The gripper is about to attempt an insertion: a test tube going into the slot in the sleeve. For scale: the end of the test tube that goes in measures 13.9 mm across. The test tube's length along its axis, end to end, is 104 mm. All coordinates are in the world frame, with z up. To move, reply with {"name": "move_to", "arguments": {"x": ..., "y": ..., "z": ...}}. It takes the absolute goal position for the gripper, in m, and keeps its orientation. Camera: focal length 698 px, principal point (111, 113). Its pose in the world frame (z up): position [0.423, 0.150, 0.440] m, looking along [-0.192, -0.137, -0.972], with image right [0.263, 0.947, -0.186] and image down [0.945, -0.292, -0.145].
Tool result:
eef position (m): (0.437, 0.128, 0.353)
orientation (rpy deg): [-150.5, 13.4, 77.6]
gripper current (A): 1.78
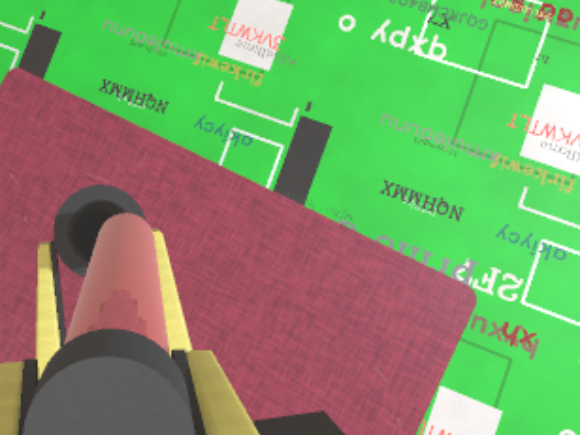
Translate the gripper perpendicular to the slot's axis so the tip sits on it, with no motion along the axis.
{"name": "move_to", "arguments": {"x": 0.433, "y": 0.123, "z": 0.354}}

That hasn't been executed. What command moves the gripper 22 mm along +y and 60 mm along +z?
{"name": "move_to", "arguments": {"x": 0.437, "y": 0.150, "z": 0.413}}
